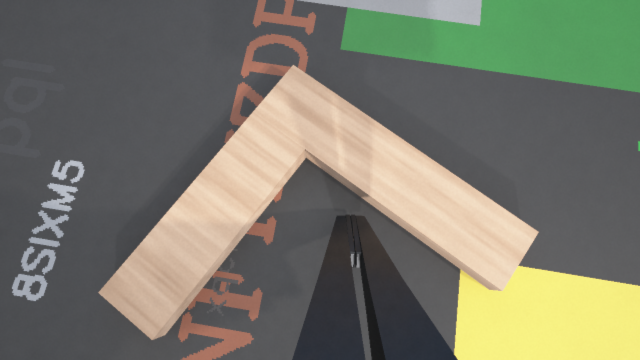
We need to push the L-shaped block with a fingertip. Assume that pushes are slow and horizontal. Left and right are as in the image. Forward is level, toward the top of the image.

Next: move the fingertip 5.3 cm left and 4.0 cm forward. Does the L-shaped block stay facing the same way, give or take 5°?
Yes.

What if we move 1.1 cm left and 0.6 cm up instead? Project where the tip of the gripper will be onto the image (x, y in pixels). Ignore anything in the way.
[319, 218]
